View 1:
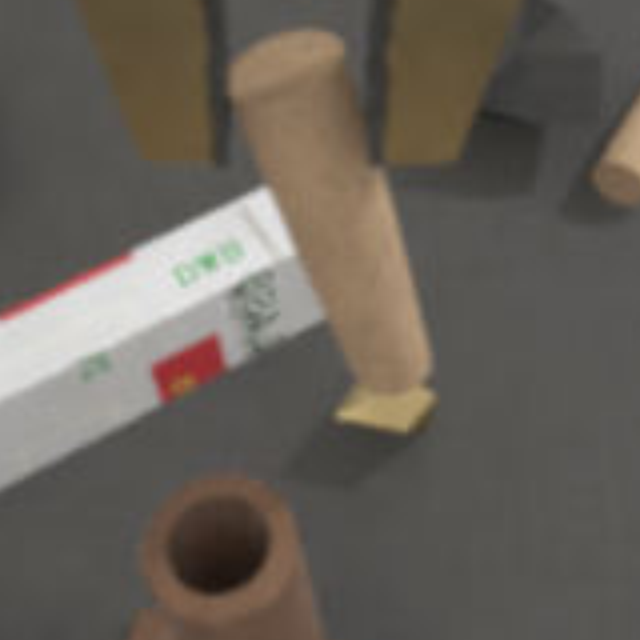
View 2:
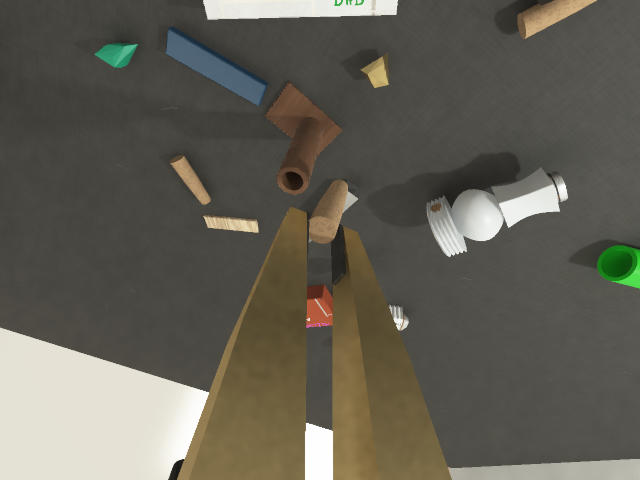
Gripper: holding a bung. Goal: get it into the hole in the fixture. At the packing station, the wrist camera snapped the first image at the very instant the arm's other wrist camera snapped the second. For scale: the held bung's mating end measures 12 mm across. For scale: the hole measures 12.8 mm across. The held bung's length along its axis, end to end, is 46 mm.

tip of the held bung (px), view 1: x=393, y=367
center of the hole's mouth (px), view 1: x=218, y=544
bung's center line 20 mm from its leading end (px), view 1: x=350, y=249
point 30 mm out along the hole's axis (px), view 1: x=170, y=409
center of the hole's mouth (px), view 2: x=292, y=181
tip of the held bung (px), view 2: x=339, y=188
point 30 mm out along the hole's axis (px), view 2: x=280, y=214
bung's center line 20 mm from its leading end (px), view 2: x=332, y=203
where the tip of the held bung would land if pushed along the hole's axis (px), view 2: x=340, y=177
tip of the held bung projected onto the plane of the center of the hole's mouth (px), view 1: x=397, y=410

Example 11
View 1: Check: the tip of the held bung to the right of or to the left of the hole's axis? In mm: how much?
right, 25 mm

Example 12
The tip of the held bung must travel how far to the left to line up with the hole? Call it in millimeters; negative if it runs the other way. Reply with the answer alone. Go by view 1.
+25

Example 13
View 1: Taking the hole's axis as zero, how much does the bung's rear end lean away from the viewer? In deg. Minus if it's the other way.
+11

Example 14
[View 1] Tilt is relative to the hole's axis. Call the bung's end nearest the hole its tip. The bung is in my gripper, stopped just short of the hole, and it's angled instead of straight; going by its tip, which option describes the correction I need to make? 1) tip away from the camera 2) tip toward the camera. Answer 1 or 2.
1

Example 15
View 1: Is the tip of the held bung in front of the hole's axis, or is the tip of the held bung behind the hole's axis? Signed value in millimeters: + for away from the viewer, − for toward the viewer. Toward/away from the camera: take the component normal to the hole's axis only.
+12

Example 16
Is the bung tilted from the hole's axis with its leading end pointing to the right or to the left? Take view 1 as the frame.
right

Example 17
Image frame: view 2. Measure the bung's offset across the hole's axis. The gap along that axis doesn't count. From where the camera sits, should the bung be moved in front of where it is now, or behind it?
behind
